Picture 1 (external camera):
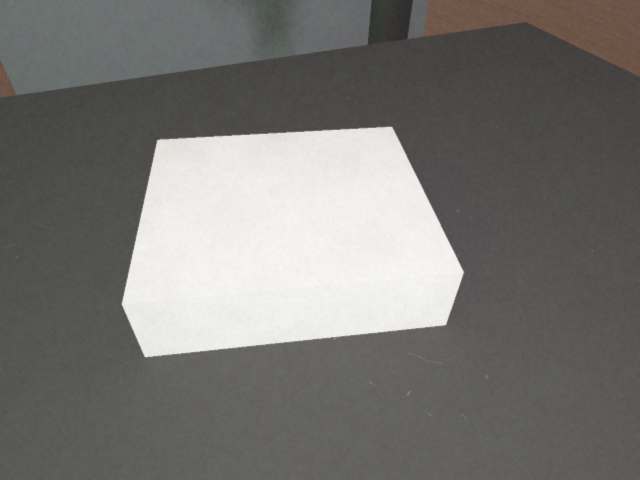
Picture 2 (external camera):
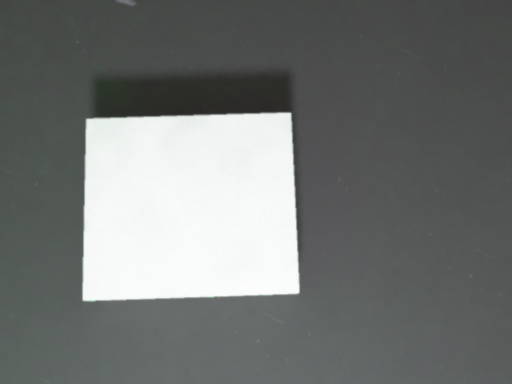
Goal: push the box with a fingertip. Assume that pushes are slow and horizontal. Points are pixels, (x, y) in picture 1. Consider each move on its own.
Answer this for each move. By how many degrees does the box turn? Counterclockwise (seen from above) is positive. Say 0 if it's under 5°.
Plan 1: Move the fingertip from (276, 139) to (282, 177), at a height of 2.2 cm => 0
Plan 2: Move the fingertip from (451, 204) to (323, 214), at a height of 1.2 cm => 11
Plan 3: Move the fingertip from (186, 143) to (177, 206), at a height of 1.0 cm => 14
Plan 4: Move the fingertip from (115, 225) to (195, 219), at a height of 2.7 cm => 0
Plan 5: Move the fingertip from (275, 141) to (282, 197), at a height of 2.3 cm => 0
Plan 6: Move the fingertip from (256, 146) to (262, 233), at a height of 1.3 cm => 13
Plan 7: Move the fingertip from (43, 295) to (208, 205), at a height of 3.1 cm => -14
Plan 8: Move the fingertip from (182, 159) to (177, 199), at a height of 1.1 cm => 12
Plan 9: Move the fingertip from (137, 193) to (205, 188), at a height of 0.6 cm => -14
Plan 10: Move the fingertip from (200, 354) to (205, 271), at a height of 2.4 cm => -16
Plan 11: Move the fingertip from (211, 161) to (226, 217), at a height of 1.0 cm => 14
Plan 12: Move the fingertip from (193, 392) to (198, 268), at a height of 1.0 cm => -25
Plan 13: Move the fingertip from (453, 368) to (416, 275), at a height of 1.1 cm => 17
